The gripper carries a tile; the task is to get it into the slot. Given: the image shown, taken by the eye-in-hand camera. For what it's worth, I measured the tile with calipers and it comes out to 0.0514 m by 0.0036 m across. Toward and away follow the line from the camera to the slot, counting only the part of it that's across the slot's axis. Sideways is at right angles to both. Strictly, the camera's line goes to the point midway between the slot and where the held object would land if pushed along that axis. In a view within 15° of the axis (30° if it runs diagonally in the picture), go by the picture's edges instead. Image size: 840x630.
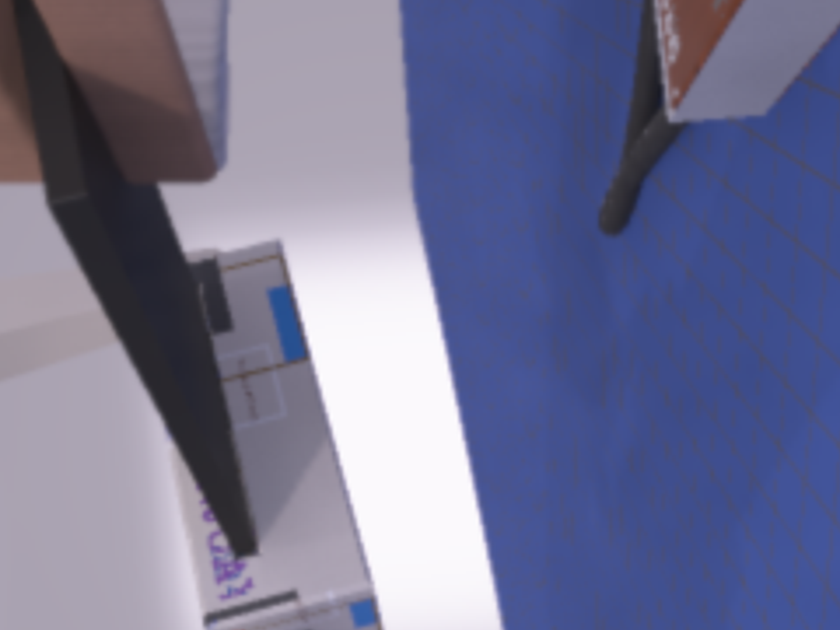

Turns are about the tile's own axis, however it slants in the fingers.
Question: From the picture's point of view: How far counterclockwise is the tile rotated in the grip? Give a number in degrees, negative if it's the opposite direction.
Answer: 15

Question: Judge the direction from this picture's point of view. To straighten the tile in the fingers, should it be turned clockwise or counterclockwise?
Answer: clockwise

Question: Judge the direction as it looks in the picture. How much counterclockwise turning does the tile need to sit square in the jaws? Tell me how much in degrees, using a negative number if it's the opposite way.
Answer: -15

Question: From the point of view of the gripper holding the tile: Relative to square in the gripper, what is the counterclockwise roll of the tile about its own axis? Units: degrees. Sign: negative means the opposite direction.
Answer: 15
